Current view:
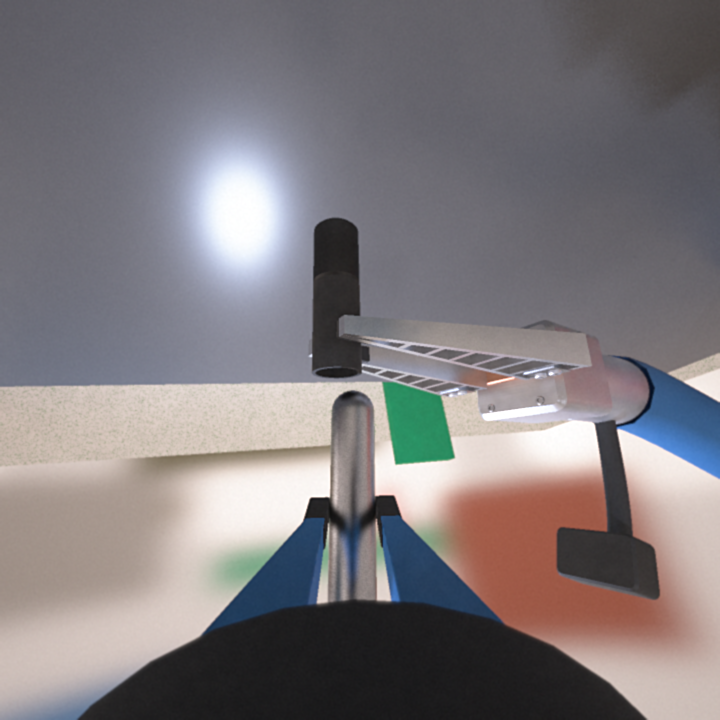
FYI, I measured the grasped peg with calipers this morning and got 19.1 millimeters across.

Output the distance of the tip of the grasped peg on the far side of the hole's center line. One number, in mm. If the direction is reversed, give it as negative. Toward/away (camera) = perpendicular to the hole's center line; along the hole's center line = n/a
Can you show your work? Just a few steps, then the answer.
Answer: Leading end at [353, 390], hole at [337, 373]
Gap along the axis ≈ 7.4 mm
Pushed straight in, it lands at [352, 374]
Its miss has a component of 2.1 px to the far side
Scale that way ≈ 0.53 px/mm
Offset = 2.1 / 0.53 = 4.0 mm
Answer: +4.0
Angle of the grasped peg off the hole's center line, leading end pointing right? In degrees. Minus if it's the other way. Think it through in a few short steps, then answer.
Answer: Leading end at [353, 390]
50 mm back along its center line: [352, 510]
If it were straight, that would be at [355, 510]
The difference has a component of 2.7 px left
At about 2.43 px/mm, that's 2.7 / 2.43 = 1.1 mm
Its rear end leans asin(1.1 / 50) = 1° that way, so its leading end points right
Answer: +1
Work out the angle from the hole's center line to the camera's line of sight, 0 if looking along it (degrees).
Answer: 76
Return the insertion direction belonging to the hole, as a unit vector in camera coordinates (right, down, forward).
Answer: [-0.02, -0.96, 0.28]
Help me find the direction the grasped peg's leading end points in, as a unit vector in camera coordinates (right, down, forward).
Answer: [0.00, -0.96, 0.28]
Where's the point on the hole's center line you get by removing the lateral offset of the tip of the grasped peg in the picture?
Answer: [337, 389]
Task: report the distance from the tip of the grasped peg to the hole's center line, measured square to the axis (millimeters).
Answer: 8.1
